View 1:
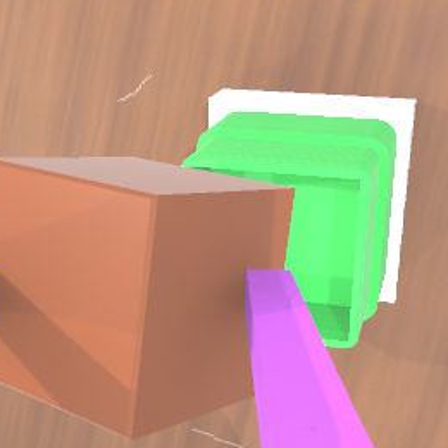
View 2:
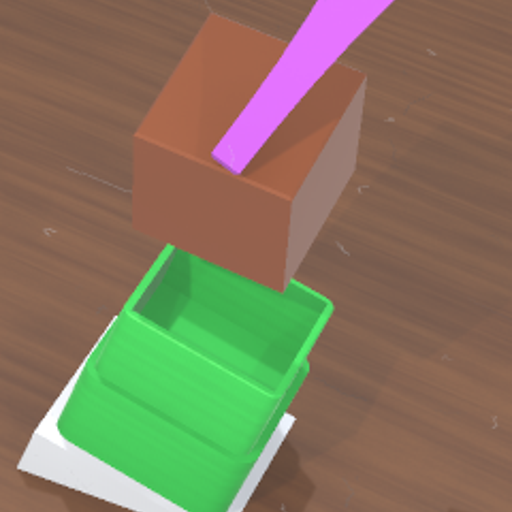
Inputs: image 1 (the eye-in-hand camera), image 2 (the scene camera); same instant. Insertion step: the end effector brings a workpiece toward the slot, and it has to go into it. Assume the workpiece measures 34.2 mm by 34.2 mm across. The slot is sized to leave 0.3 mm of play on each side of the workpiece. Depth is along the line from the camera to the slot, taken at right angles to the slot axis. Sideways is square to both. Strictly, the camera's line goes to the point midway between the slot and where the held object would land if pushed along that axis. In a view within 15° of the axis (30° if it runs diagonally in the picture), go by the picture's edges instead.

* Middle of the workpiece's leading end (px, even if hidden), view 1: [200, 268]
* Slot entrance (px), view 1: [269, 254]
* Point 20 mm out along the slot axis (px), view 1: [246, 289]
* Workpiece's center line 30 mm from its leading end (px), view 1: [79, 288]
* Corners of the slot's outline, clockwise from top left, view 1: [188, 165], [360, 179], [348, 342], [187, 321]
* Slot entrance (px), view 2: [231, 306]
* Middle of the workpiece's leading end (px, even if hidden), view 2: [243, 200]
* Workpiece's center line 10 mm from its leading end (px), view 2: [245, 174]
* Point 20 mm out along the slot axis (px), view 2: [265, 242]
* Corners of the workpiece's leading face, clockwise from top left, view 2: [207, 113], [350, 172], [281, 291], [136, 229]
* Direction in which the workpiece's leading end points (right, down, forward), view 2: [0.11, 0.54, 0.83]
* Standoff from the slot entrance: 31.6 mm
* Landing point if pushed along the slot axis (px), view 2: [190, 303]
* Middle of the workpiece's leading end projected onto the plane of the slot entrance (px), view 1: [242, 216]
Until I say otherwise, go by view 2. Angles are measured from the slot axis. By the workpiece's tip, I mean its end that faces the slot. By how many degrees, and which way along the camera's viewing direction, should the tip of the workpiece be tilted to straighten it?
21° toward the camera
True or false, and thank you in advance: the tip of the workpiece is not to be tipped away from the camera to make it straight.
True
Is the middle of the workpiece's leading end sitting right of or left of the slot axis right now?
Left
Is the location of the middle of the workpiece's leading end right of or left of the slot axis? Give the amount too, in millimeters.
Left, 8.1 mm
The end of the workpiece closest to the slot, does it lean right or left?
It leans right.
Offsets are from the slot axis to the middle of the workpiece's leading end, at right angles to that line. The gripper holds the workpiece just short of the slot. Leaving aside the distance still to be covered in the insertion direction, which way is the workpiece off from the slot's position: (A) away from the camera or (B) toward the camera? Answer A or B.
B
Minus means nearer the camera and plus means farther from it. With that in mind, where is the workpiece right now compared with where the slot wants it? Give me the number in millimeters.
-5.3 mm
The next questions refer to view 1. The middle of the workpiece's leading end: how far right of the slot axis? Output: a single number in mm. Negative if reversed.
-5.8
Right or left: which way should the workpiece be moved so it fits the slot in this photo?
right
